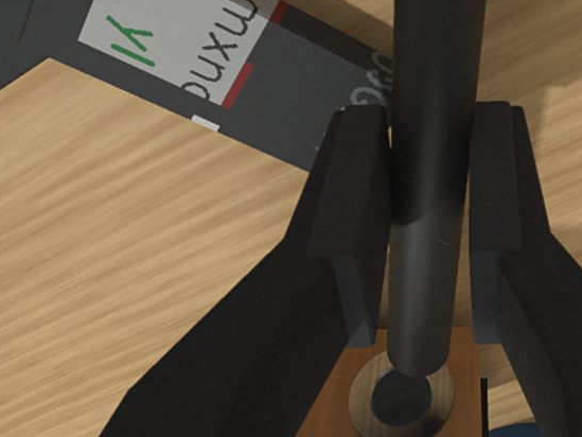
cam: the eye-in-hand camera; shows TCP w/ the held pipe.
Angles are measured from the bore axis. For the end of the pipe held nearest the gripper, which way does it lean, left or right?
right
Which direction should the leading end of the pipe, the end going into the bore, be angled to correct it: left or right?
right
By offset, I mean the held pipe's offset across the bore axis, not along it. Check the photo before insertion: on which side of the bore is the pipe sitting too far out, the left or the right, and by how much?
The right, 5 mm
